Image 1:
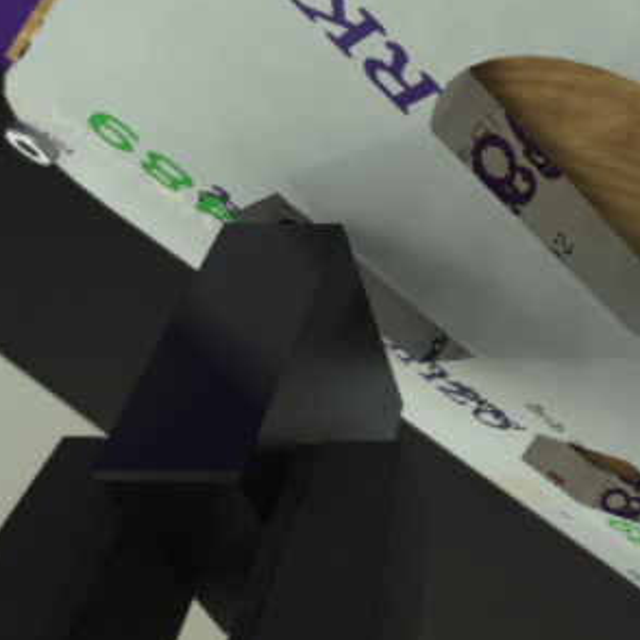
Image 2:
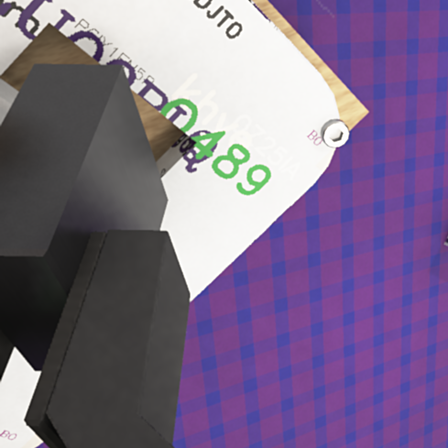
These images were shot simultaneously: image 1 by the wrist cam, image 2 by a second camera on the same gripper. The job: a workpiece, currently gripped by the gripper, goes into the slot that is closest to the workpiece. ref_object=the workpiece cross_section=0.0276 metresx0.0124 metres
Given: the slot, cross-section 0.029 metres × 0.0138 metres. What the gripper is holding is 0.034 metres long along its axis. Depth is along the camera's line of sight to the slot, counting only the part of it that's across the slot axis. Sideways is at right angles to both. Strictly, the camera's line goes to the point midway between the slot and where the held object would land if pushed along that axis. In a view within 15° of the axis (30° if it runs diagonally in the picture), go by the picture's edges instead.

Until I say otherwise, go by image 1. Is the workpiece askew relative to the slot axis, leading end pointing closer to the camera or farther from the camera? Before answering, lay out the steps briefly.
If it were straight, the workpiece would be seen about 71° from end-on
It's seen about 46° from end-on
Its rear end leans 71 - 46 = 25° closer to the camera, so its leading end points farther from the camera
Final answer: farther

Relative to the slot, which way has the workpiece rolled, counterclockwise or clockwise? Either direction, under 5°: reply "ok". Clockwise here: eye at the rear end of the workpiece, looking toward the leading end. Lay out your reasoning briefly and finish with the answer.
Across its leading end, its midline runs from [276, 318] to [372, 320]
Matched to the slot, that would run from [295, 340] to [355, 297]
So it's rolled about 36° clockwise
Final answer: clockwise

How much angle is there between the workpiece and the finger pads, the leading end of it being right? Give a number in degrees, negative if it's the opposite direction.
0

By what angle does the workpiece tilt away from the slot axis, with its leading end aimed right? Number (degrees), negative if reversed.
-8
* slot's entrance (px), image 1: [357, 289]
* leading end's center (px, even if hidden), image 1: [324, 319]
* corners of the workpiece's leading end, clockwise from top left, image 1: [232, 223], [340, 225], [399, 397], [311, 396]
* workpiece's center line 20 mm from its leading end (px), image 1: [274, 450]
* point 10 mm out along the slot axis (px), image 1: [314, 356]
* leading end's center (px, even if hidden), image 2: [109, 136]
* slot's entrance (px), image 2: [100, 117]
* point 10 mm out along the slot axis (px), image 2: [103, 143]
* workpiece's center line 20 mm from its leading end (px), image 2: [72, 233]
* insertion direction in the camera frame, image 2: [-0.36, -0.55, 0.76]
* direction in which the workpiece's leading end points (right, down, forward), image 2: [0.01, -0.78, 0.62]
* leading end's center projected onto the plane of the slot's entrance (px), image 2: [107, 122]
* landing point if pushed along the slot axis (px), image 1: [348, 282]
